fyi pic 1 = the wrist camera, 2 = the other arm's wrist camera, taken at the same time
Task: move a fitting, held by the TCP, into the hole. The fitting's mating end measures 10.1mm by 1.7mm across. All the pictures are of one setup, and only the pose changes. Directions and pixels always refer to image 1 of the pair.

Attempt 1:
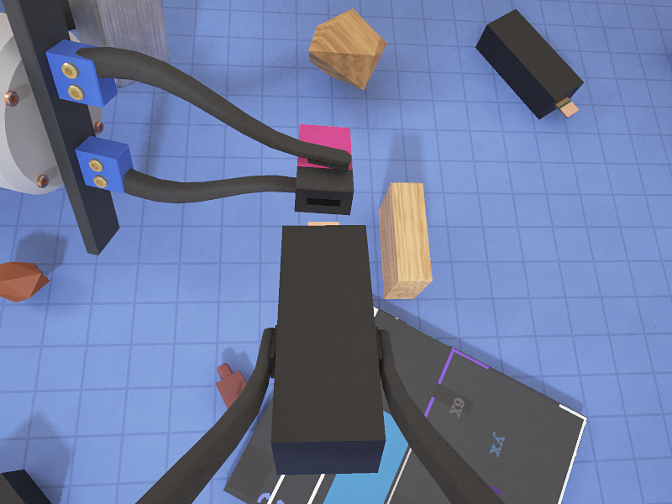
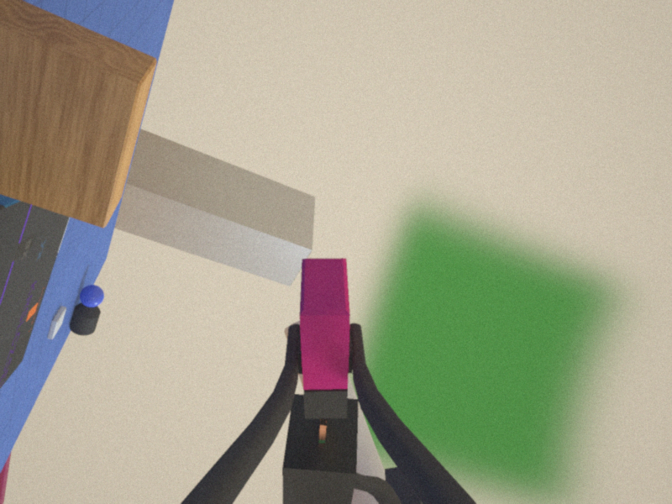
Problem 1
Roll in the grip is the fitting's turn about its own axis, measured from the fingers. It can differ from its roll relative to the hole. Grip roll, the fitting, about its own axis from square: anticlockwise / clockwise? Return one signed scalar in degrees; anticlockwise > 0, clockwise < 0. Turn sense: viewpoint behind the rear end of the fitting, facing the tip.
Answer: 0.0
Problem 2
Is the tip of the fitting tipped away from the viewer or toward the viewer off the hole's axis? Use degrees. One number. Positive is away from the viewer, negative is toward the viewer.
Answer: -3.2
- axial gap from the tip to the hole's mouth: 0.0101 m

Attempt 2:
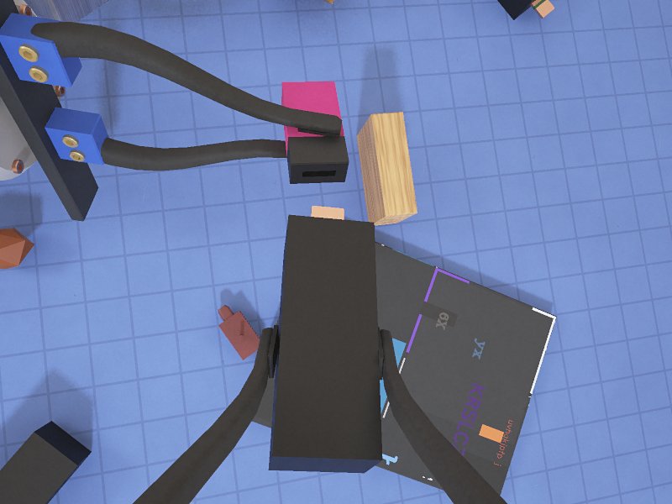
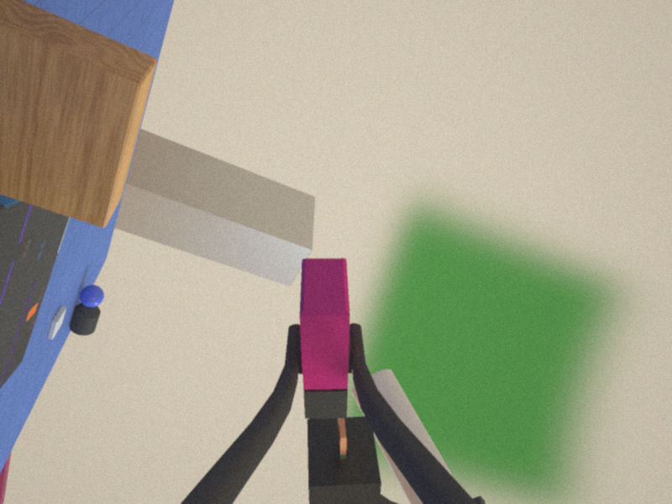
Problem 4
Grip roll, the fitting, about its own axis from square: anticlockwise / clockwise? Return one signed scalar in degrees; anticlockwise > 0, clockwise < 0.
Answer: -7.2
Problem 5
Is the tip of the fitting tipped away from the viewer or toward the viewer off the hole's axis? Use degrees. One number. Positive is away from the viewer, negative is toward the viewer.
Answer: 1.4
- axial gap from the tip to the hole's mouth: 0.0175 m

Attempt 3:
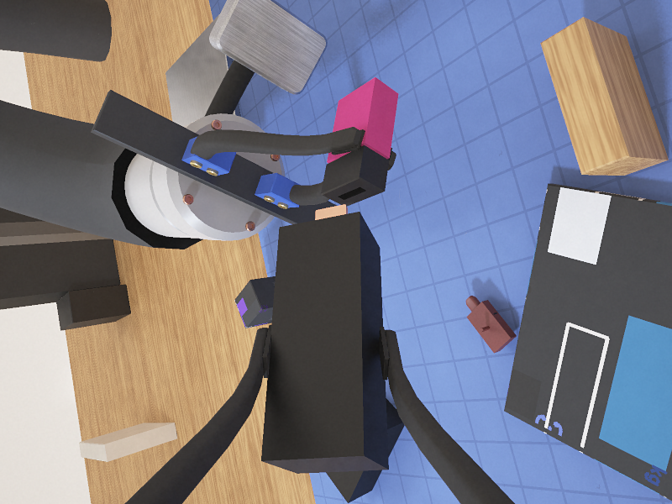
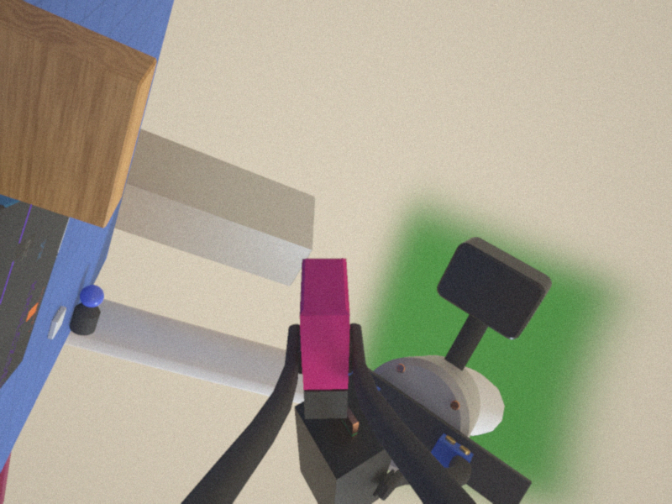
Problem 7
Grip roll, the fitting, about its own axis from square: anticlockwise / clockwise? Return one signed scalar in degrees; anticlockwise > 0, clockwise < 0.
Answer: 21.1
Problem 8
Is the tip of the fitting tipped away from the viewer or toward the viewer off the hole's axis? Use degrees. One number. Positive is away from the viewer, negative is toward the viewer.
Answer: 9.8
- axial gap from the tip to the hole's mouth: 0.0075 m

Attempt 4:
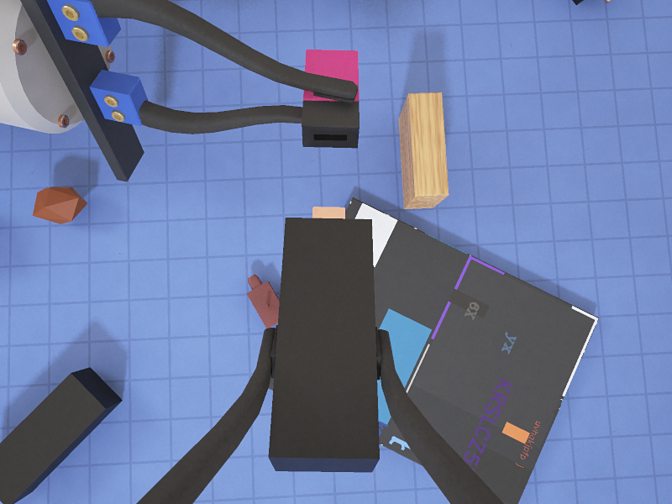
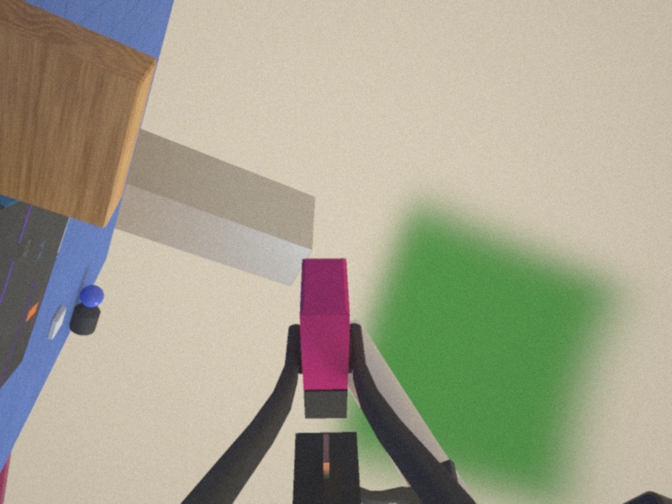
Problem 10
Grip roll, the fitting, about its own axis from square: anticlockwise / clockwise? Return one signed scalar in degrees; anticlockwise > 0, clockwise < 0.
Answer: 0.0
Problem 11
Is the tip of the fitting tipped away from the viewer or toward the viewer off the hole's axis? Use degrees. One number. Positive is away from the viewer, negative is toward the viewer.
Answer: 0.0
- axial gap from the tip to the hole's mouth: 0.0294 m
